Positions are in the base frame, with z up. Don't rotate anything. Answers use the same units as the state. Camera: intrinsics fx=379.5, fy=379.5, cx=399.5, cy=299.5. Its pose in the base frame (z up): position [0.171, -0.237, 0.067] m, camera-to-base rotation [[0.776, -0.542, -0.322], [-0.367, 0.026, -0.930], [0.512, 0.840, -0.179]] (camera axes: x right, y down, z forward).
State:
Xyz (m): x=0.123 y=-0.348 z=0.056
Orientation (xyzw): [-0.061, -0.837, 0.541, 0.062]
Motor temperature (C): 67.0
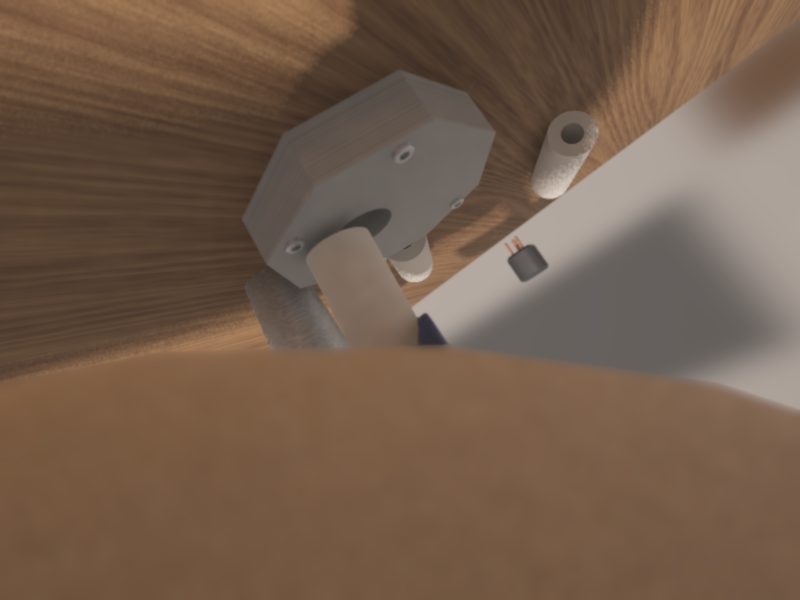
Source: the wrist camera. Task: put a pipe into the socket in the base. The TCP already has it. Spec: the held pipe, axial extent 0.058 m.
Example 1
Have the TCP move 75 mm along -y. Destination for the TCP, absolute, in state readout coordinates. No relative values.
x=0.123 y=-0.423 z=0.056
